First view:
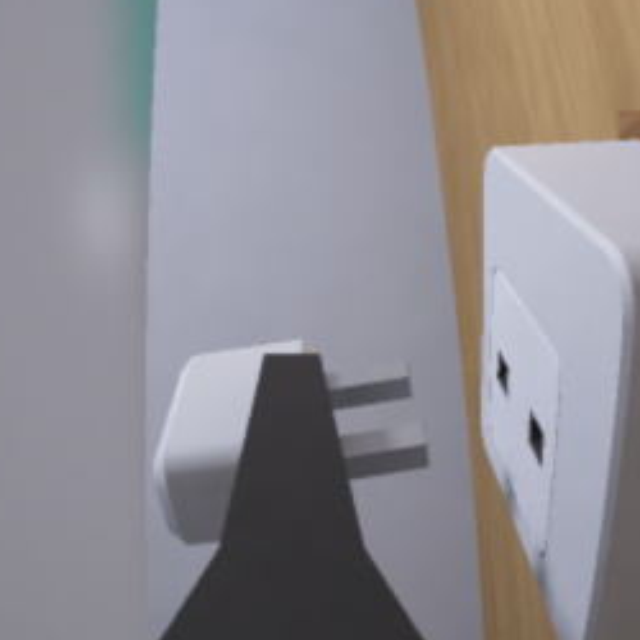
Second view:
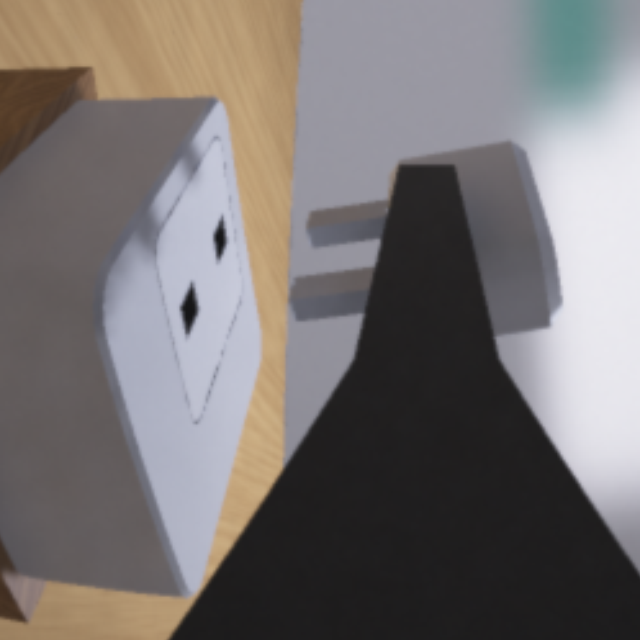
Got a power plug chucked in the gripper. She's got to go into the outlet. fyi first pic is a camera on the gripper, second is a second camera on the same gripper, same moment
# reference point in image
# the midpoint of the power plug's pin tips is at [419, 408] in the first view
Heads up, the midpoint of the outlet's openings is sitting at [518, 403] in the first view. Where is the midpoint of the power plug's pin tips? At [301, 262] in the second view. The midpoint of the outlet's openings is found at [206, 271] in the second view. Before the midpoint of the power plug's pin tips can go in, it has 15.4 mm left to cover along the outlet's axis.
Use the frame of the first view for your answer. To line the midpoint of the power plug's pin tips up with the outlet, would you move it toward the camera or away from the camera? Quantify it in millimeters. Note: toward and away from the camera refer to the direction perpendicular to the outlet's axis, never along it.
toward, 2.0 mm
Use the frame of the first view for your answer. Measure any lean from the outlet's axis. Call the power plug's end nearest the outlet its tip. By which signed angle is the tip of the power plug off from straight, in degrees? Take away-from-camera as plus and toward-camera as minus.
-4°
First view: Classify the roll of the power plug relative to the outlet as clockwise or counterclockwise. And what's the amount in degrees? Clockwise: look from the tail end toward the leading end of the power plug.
0 degrees
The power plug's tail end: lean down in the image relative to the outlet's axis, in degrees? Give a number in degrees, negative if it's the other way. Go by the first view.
+6
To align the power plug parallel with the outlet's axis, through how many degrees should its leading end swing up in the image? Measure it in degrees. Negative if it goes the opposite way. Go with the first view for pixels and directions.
-6
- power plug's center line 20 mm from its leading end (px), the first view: [292, 429]
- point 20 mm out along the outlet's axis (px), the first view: [391, 414]
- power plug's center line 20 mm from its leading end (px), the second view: [425, 244]
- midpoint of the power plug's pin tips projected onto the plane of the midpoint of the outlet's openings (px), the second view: [208, 263]
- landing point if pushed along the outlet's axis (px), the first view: [515, 400]
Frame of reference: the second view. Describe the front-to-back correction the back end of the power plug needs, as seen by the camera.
Leaning away from the camera
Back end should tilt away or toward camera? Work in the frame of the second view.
away
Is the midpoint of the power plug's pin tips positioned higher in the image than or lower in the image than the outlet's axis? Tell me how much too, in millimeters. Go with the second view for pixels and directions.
higher, 1.4 mm
